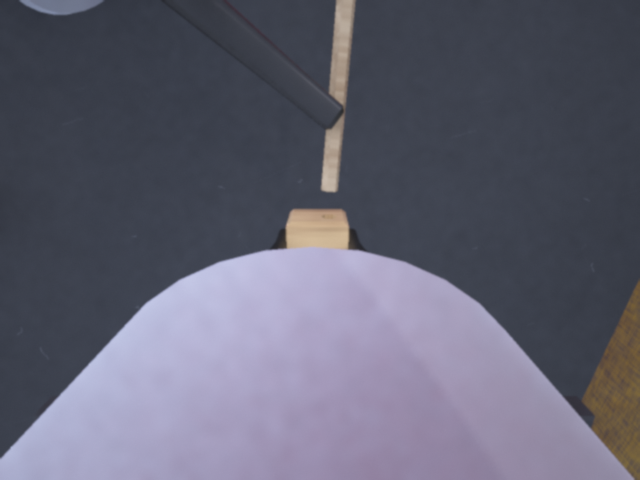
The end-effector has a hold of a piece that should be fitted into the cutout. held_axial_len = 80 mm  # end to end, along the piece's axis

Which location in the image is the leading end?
(329, 190)

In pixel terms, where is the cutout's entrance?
(329, 216)

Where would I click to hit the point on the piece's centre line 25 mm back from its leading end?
(334, 133)

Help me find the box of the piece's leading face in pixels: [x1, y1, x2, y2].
[321, 189, 337, 191]

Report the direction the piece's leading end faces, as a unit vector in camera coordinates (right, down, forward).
[-0.08, 0.96, 0.28]

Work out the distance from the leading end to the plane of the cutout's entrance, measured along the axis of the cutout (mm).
12.6

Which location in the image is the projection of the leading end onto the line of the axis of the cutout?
(329, 190)

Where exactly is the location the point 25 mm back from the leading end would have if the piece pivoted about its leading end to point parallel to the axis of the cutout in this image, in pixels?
(330, 133)

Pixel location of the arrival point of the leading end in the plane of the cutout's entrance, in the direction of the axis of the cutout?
(329, 216)

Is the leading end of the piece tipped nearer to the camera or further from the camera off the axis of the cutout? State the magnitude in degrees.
6° nearer

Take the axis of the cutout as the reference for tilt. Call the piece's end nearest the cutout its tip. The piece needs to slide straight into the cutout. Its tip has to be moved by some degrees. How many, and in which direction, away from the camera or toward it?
6 degrees, away from the camera.

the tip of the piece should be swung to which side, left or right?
right

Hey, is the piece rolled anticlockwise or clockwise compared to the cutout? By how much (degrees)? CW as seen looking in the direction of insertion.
Hard to tell from this view: somewhere between 4° anticlockwise and 33° anticlockwise. A closer look or another angle would help.

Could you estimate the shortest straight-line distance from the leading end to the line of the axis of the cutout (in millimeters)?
0.0
